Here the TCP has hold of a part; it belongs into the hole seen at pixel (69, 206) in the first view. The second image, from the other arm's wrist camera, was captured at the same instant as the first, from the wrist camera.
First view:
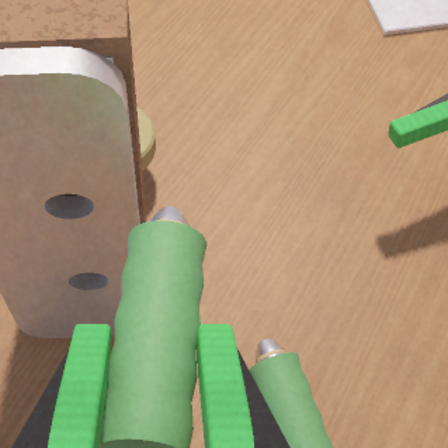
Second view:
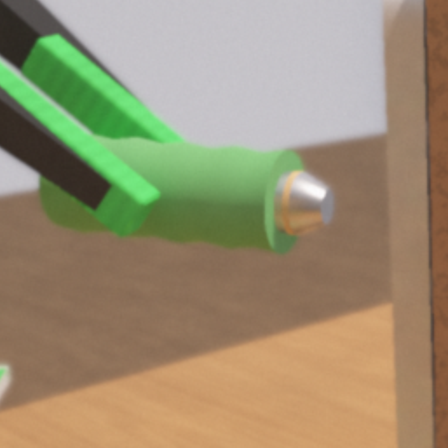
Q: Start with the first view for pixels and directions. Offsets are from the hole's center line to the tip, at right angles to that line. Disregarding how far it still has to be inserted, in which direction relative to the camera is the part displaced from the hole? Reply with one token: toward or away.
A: toward
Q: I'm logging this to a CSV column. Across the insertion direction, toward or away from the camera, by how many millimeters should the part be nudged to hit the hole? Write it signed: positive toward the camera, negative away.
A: -10.7
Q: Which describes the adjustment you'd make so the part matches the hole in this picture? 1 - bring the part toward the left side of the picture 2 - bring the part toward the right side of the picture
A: 1
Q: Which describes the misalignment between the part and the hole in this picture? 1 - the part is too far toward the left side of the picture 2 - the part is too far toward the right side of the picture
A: 2
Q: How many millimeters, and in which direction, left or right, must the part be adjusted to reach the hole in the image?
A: 23.1 mm, left
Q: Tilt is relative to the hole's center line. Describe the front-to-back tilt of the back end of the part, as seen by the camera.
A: Leaning toward the camera
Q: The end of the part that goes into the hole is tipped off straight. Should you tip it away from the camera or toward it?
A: toward
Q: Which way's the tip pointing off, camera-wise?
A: Away from the camera.
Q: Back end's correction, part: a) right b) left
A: a
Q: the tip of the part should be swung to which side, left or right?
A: left
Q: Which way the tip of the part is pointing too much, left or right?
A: It points too much to the right.
